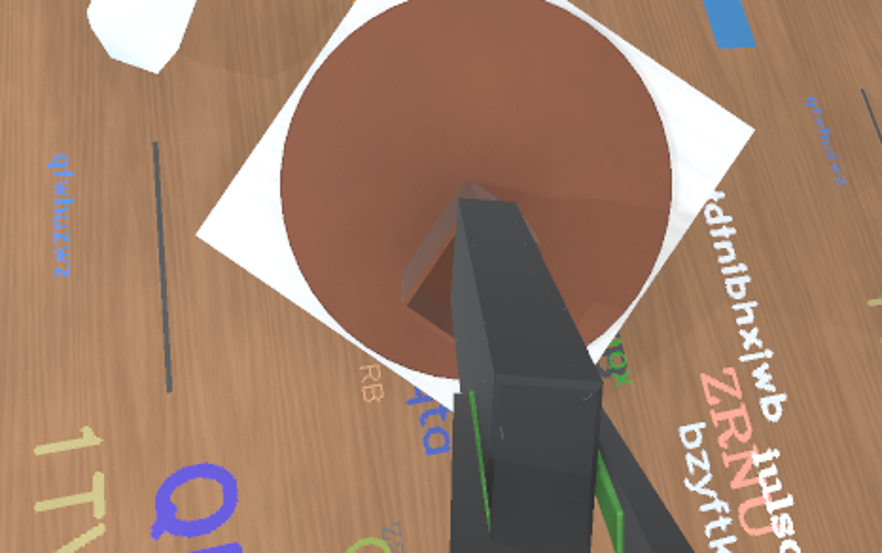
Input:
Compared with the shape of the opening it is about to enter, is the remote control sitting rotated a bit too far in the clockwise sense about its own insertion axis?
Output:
No

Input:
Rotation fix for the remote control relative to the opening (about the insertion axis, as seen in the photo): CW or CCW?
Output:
CW

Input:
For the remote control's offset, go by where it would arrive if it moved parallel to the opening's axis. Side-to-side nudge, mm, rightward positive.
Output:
-5 mm

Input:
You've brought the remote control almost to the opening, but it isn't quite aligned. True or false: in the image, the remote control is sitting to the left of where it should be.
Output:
False

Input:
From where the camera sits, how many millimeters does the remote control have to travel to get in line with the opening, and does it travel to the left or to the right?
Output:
5 mm, to the left

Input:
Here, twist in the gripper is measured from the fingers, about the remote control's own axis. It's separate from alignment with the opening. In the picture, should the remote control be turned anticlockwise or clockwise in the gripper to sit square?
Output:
anticlockwise

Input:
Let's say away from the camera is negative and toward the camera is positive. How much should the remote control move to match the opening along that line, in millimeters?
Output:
-9 mm

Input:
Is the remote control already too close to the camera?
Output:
Yes

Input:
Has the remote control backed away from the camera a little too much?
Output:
No
